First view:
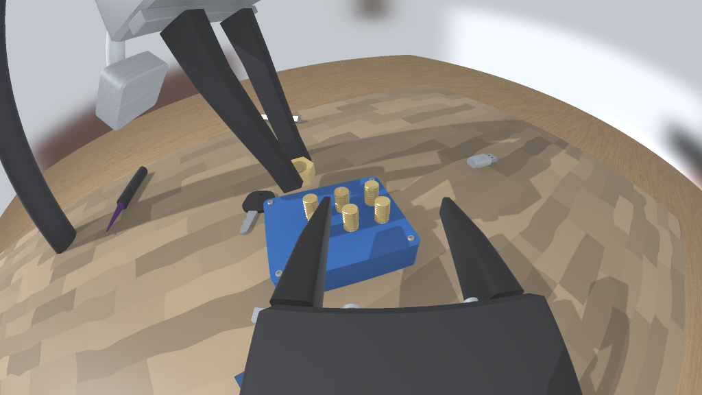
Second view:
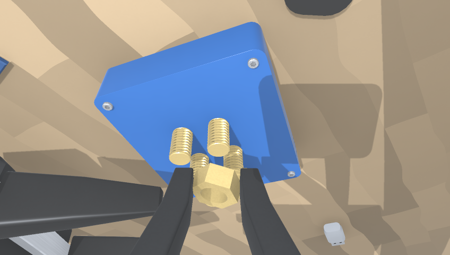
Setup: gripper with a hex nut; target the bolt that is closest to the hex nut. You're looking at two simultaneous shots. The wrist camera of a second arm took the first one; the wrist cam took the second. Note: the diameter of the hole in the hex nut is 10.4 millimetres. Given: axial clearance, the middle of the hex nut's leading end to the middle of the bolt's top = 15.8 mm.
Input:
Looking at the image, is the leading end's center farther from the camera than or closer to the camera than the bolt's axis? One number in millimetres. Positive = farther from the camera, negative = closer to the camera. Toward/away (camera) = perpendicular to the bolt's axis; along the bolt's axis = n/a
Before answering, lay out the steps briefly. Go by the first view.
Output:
The first view: leading end at (300, 177), bolt at (309, 198)
The second view: leading end at (218, 176), bolt at (218, 150)
Let g be the gap along the axis, d the offset away from the first view's camera, and s the offset to the right in the first view
s ≈ -3.2 mm
In the first view it looks 13.3 mm out along the axis: 0.79 g + 0.61 d + 0.01 s = 13.3
In the second view it looks 0.3 mm across the axis (right is positive): 0.95 d + 0.3 s = 0.3
Solving: g = 15.9 mm, d = 1.3 mm
Answer: 1.3

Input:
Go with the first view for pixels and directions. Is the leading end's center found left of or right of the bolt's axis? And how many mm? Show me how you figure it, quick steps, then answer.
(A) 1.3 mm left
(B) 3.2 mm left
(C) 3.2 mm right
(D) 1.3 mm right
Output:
Leading end at (300, 177), bolt at (309, 198)
Gap along the axis ≈ 15.8 mm
Pushed straight on, it lands at (304, 197)
Its miss has a component of 5.0 px left
Scale that way ≈ 1.56 px/mm
Offset = 5.0 / 1.56 = 3.2 mm
Answer: B

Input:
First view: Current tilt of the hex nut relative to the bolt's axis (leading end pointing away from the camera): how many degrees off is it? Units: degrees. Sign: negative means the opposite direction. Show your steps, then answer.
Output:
Leading end at (300, 177)
10 mm back along its center line: (297, 165)
If it were straight, that would be at (298, 163)
The difference has a component of 1.8 px closer to the camera
At about 0.85 px/mm, that's 1.8 / 0.85 = 2.1 mm
Its rear end leans asin(2.1 / 10) = 12° that way, so its leading end points farther from the camera
Answer: 12

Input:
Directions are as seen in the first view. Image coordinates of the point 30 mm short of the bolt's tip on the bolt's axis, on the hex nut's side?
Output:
(302, 156)

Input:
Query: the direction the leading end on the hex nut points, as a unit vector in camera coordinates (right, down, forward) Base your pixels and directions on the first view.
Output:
[0.04, 0.62, 0.78]

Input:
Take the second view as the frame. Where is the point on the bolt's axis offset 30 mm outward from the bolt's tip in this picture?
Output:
(217, 214)

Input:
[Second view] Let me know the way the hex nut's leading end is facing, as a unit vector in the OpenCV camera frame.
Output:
[0.21, -0.72, 0.66]

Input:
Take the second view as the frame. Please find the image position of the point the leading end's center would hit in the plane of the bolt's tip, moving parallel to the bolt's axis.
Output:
(219, 145)
